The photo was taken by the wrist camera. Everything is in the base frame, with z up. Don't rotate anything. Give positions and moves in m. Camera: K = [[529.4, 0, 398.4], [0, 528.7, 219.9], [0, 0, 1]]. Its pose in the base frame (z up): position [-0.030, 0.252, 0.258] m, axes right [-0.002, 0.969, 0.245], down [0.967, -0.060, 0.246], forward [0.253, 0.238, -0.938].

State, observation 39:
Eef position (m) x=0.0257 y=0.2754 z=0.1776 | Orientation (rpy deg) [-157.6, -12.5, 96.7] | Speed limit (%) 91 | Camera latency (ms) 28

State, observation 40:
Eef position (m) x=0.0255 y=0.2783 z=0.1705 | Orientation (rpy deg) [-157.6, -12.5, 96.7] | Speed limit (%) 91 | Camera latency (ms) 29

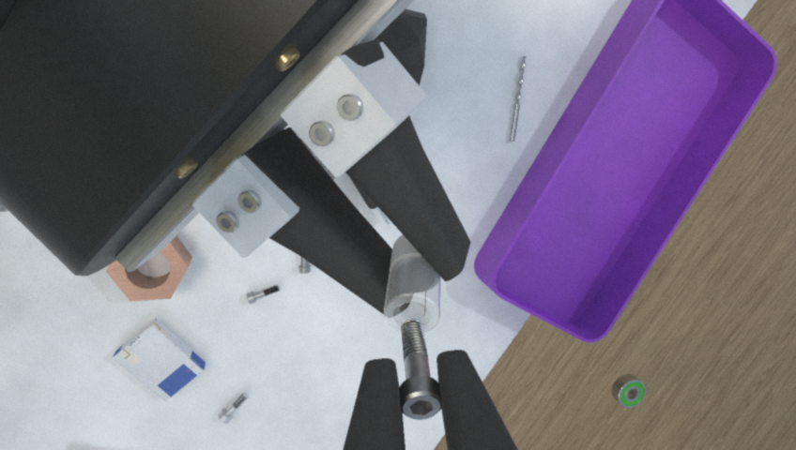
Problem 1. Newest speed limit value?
91%
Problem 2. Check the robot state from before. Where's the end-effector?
x=0.0255 y=0.2783 z=0.1705
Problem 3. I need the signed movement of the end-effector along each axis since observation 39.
x=-0.0002 y=0.0029 z=-0.0071
